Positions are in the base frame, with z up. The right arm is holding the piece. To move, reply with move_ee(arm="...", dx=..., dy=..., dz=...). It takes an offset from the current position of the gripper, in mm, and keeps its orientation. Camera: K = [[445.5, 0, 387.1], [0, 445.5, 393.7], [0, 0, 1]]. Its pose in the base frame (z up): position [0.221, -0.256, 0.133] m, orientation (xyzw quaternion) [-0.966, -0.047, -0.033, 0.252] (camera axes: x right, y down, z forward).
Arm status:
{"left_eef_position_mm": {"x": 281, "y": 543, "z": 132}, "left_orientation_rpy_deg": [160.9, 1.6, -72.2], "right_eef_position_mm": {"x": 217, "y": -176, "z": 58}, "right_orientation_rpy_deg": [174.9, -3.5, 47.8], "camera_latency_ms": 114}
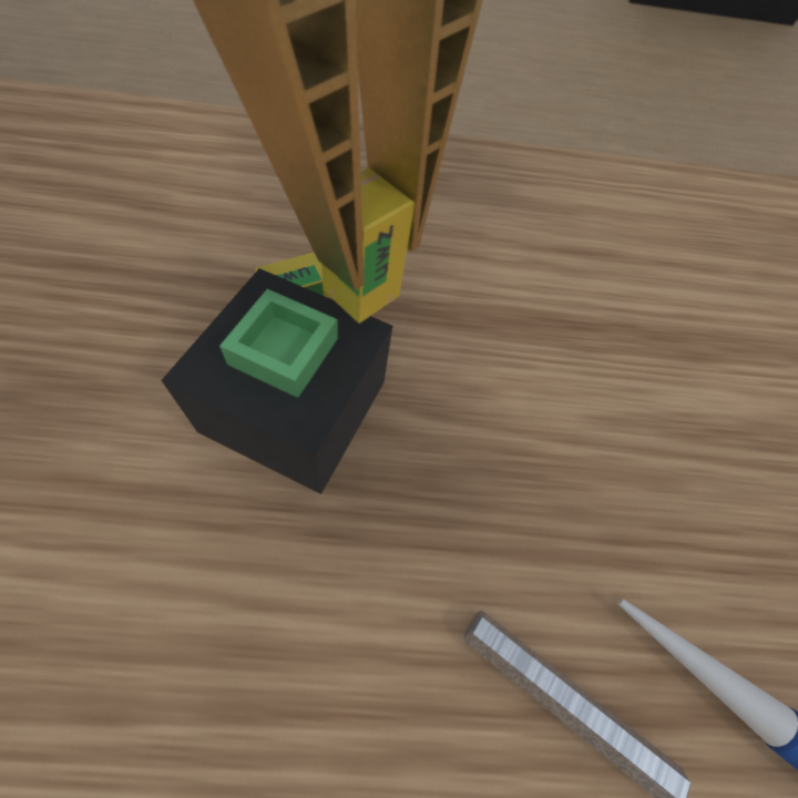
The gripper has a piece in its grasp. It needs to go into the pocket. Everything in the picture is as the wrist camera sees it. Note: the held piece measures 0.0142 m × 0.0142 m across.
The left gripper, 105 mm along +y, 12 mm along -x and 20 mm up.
move_ee(arm="left", dx=-12, dy=105, dz=20)
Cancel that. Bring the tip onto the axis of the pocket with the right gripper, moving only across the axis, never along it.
move_ee(arm="right", dx=-19, dy=-14, dz=0)
